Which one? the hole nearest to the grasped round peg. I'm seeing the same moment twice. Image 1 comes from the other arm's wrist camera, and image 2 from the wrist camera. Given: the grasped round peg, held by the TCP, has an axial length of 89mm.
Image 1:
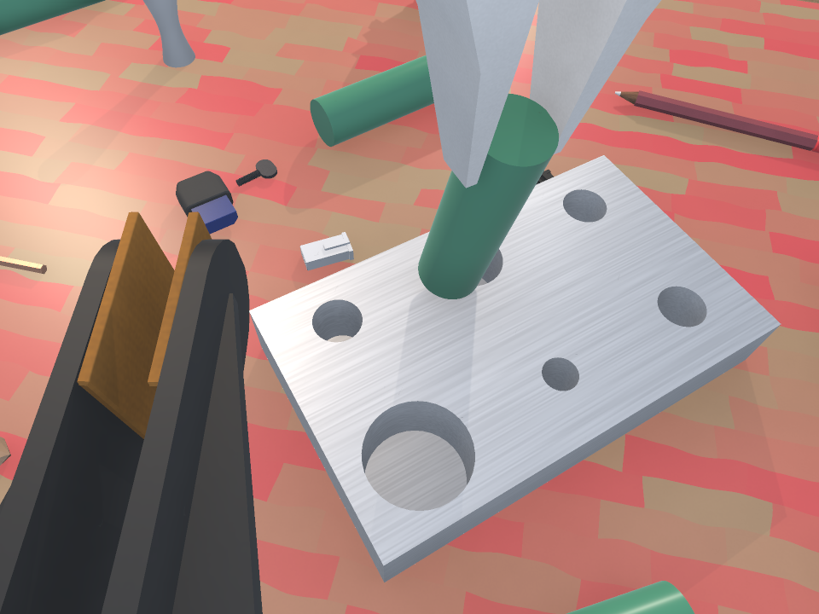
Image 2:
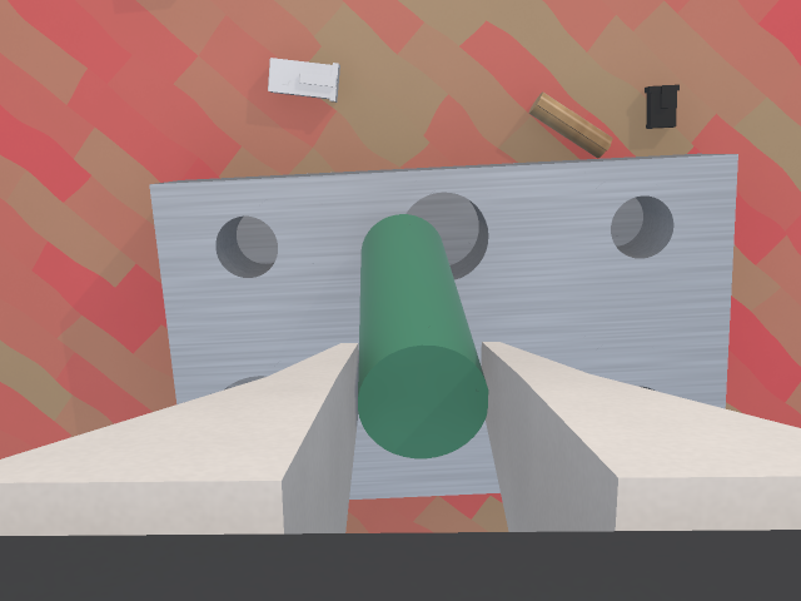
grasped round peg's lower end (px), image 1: [449, 270]
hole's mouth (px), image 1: [469, 259]
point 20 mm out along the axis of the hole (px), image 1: [474, 229]
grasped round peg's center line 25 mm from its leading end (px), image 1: [463, 240]
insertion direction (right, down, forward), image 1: [-0.03, 0.55, 0.84]
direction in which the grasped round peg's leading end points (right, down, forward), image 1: [-0.16, 0.41, 0.90]
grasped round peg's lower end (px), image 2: [402, 254]
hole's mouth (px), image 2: [443, 237]
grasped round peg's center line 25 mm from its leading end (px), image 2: [406, 283]
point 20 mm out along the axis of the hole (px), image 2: [447, 245]
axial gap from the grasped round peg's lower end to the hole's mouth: 0.0053 m
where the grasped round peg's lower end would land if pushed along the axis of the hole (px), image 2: [402, 252]
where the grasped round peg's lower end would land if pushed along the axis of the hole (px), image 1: [448, 278]
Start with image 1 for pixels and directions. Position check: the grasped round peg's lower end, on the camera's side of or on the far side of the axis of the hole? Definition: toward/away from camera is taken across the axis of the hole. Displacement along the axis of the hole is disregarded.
camera's side
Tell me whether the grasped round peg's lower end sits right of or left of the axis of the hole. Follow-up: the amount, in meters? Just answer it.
0.0078 m left
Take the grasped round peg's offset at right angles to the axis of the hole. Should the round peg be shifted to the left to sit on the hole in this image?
No
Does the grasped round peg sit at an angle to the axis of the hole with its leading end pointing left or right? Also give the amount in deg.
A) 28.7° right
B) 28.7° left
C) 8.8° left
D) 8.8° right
C
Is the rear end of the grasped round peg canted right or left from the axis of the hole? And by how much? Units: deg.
8.8° right
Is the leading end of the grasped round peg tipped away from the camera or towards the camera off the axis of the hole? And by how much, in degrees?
7.4° away
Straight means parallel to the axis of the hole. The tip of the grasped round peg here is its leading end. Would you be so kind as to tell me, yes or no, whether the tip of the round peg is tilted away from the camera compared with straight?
Yes
